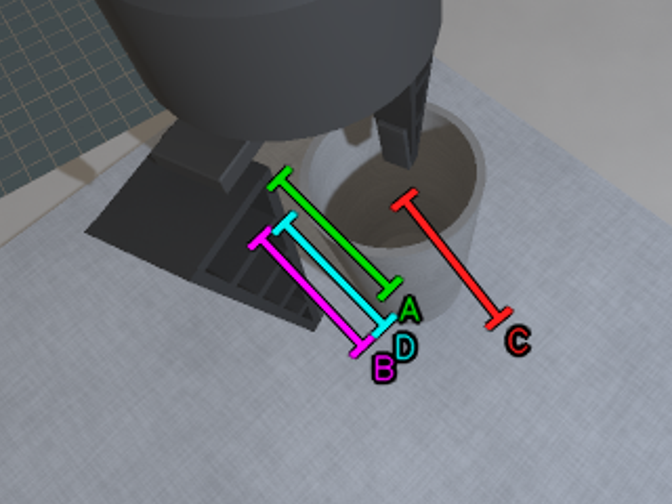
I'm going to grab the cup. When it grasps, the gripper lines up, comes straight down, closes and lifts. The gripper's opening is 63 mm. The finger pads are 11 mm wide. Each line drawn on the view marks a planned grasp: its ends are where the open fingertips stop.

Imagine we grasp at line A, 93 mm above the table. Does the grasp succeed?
No.
